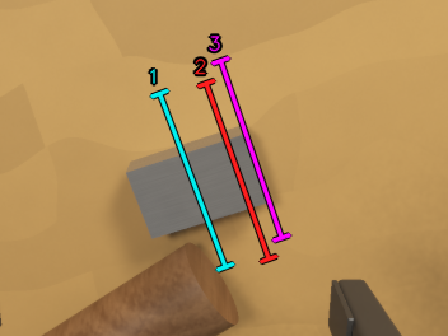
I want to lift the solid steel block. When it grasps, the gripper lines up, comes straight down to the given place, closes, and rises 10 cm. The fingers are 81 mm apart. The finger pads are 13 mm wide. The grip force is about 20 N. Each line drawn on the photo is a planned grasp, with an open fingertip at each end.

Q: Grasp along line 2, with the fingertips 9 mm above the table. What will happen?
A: It's held firmly, and lifts cleanly.
